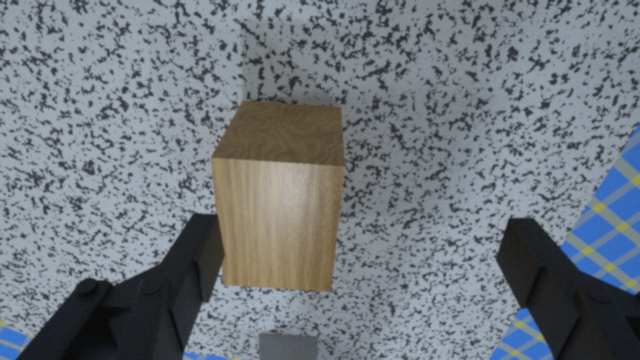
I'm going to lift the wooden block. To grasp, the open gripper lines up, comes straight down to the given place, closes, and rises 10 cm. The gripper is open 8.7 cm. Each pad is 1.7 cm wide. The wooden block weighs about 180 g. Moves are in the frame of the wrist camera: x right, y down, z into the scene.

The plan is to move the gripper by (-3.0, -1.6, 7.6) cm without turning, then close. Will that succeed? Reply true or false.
true

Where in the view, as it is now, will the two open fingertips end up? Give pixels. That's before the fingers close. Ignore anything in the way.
(202, 183) and (372, 185)

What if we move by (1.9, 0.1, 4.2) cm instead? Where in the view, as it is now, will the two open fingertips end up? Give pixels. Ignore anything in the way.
(291, 222) and (498, 225)

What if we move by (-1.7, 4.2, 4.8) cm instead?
(212, 314) and (410, 318)

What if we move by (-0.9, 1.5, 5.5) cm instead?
(233, 250) and (423, 253)

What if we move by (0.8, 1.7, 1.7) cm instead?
(256, 275) and (501, 279)

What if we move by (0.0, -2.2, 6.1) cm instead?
(254, 170) and (439, 172)

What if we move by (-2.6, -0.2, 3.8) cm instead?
(181, 217) and (392, 220)

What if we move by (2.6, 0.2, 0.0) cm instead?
(303, 242) and (584, 246)

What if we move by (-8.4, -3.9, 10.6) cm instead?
(125, 144) and (272, 145)
